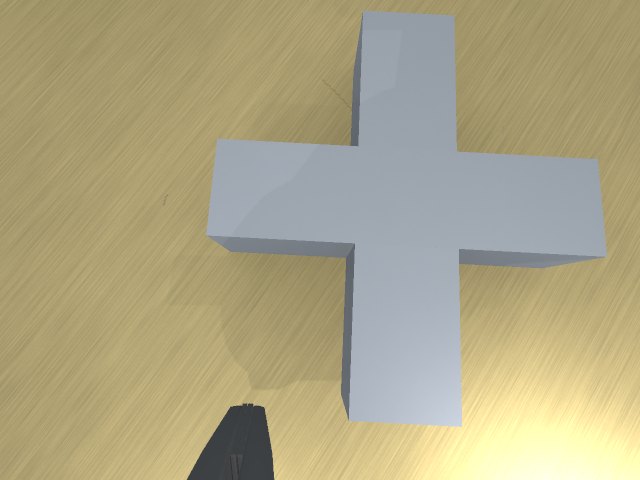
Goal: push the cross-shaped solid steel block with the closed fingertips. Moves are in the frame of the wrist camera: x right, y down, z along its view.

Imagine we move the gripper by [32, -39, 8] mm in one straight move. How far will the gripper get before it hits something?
About 29 mm

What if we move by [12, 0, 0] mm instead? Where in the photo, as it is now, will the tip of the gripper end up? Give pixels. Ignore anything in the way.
[288, 417]

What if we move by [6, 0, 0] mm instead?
[267, 417]

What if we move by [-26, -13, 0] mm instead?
[161, 371]
